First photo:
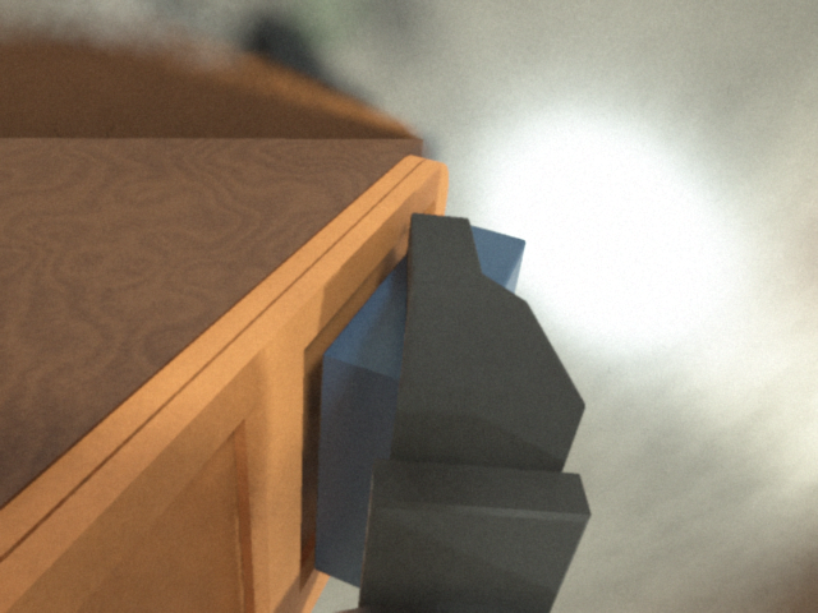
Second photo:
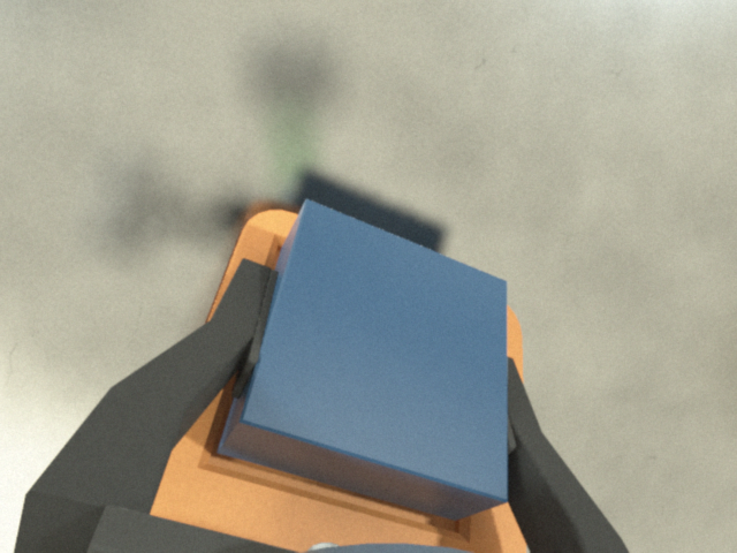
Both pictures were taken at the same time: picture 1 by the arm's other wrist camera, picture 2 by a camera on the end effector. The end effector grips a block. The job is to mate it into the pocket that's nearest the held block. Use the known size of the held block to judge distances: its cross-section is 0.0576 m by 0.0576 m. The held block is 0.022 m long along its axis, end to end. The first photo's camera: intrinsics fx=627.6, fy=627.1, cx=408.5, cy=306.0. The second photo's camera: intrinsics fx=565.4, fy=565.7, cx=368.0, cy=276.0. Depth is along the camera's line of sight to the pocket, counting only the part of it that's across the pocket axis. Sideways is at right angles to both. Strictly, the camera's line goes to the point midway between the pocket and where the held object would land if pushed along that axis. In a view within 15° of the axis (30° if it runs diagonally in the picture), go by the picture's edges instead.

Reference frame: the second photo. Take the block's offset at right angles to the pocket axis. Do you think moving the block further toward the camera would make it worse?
Yes
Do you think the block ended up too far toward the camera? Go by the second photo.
Yes
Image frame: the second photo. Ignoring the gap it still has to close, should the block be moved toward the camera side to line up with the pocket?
No
